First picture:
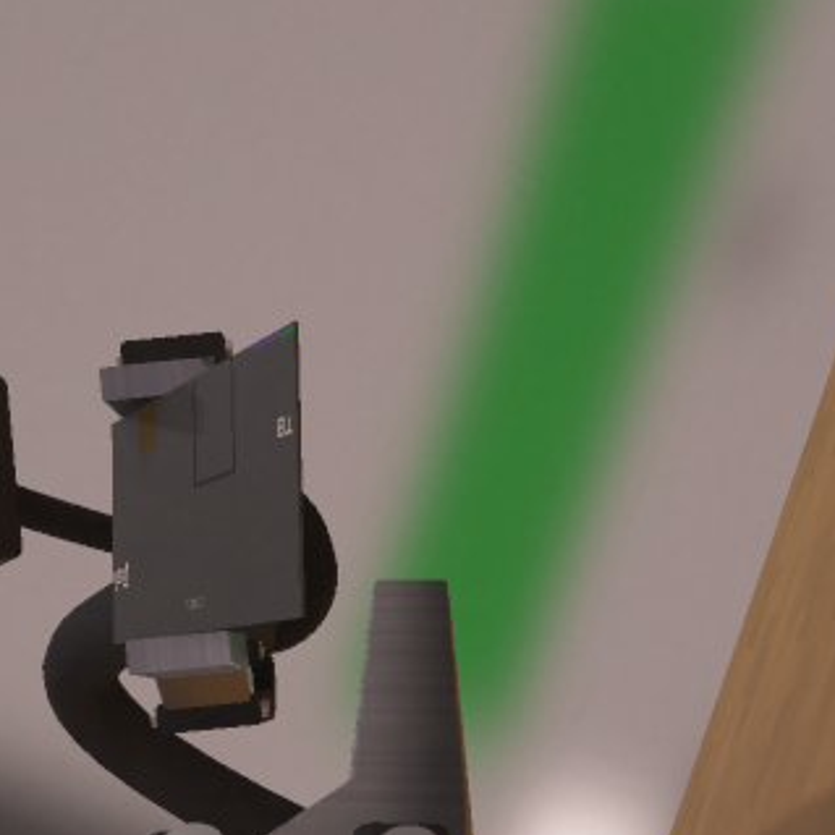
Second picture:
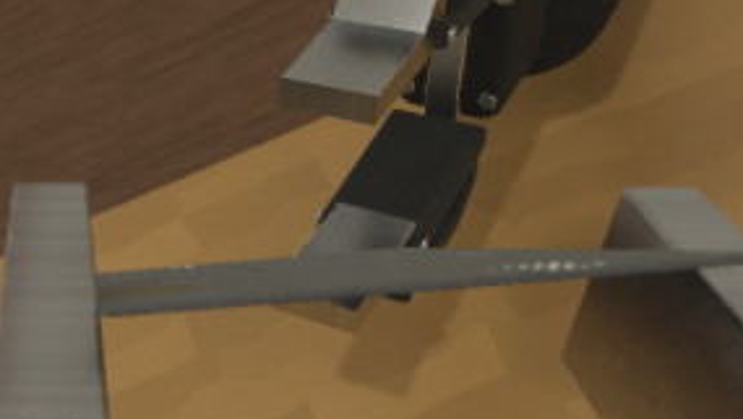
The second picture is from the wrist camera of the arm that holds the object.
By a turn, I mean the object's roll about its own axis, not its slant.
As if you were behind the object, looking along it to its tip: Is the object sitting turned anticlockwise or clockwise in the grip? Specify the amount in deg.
anticlockwise, 5 deg

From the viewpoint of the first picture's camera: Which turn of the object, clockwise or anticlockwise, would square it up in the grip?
anticlockwise
